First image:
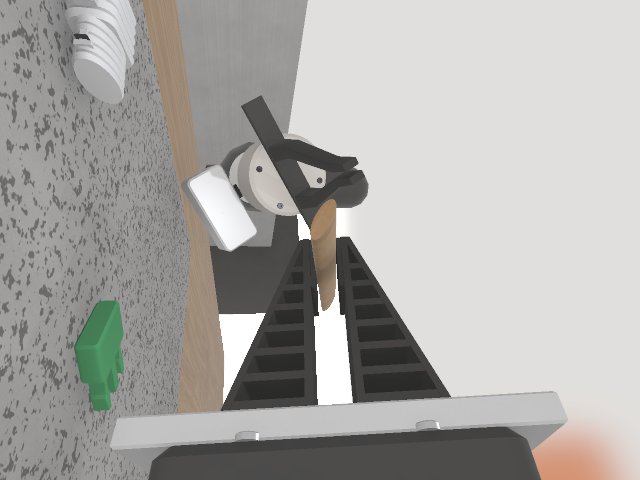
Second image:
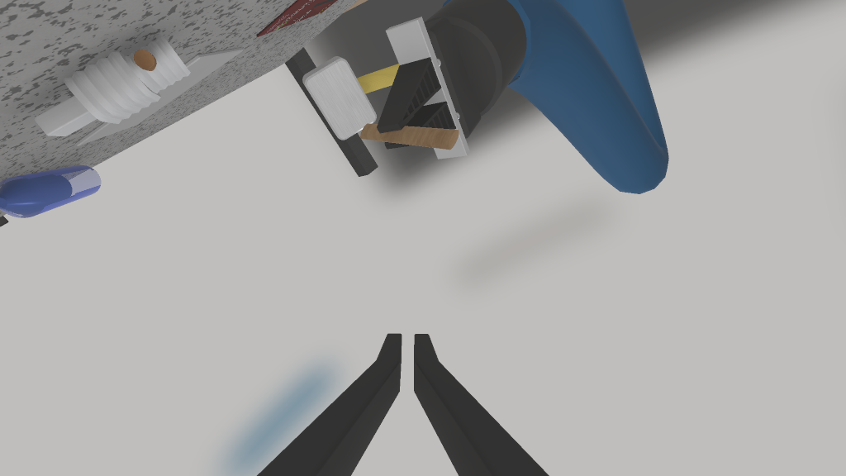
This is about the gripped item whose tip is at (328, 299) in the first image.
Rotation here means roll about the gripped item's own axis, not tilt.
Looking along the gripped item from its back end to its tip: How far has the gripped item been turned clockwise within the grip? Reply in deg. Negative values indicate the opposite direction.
29
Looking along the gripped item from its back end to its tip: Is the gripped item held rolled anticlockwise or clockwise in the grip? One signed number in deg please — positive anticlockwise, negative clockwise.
-29
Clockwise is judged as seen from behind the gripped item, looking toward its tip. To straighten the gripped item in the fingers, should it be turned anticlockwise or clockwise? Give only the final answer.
Anticlockwise
